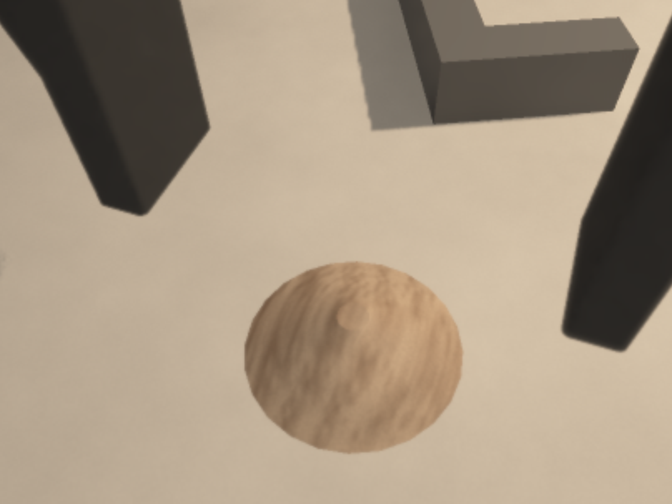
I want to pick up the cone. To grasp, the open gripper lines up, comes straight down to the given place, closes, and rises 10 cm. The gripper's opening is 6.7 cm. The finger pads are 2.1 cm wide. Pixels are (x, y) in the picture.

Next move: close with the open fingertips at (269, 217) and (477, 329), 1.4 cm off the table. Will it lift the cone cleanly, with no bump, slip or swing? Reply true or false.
false
